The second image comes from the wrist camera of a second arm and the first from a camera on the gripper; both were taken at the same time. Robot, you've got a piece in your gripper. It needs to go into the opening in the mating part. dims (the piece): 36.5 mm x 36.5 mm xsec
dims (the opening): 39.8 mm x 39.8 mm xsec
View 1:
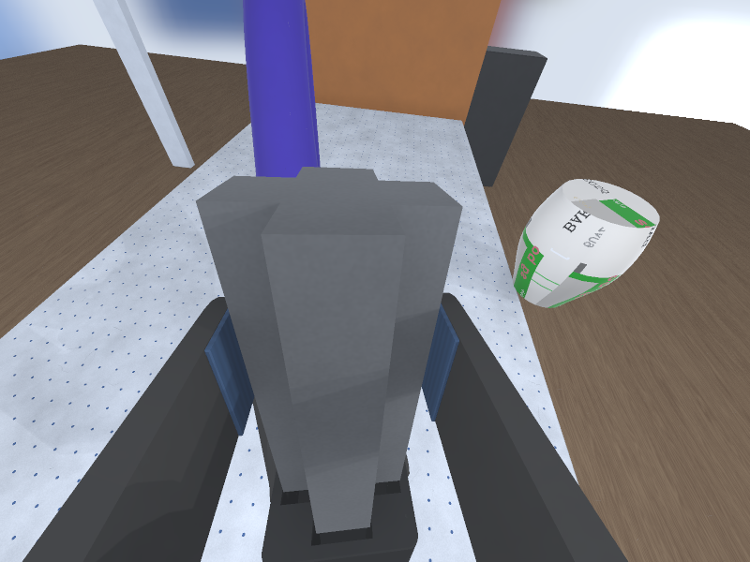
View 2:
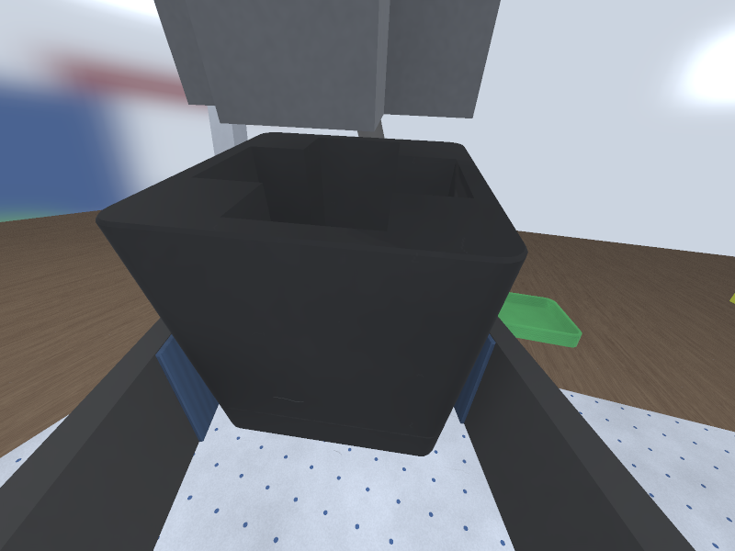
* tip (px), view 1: (343, 460)
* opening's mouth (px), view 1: (342, 468)
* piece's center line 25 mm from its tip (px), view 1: (342, 418)
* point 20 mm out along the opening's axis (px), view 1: (341, 438)
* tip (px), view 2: (337, 103)
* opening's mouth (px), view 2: (340, 167)
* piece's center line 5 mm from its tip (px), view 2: (335, 60)
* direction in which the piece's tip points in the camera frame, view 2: [-0.03, 0.78, 0.63]
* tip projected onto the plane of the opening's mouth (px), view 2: (339, 164)
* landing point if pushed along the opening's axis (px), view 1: (343, 471)
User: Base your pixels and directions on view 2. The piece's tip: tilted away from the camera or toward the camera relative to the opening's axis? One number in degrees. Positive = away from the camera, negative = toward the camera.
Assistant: 0
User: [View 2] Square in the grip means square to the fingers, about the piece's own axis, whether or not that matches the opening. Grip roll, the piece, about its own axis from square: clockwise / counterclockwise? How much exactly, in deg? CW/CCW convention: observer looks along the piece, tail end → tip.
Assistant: 0°
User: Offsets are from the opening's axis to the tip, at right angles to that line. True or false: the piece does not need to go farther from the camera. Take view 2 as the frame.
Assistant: True
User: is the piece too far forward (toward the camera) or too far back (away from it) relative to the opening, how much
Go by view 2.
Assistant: too far back, 1.3 mm
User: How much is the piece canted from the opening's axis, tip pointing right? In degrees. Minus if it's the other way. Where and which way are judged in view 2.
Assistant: 0
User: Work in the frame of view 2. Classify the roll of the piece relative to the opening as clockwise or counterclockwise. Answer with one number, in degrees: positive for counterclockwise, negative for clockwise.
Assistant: 0
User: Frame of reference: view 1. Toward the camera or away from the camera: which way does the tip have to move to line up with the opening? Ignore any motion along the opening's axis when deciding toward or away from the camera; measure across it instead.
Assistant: away
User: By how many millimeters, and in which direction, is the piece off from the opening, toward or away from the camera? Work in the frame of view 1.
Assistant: 1.3 mm toward the camera
